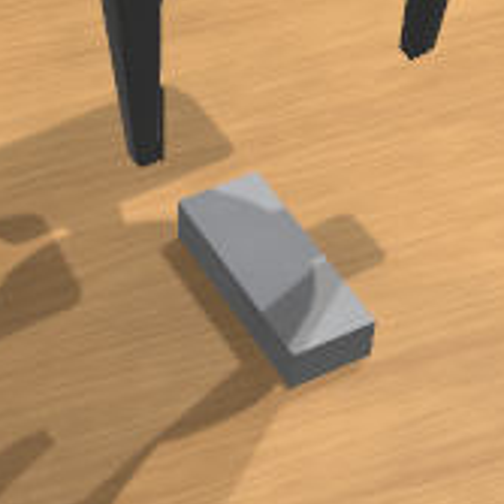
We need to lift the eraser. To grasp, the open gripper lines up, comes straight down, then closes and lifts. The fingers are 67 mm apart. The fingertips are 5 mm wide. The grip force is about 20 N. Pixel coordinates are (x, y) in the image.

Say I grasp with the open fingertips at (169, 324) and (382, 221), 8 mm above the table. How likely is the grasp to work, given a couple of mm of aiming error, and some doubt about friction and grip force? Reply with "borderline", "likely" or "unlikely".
likely
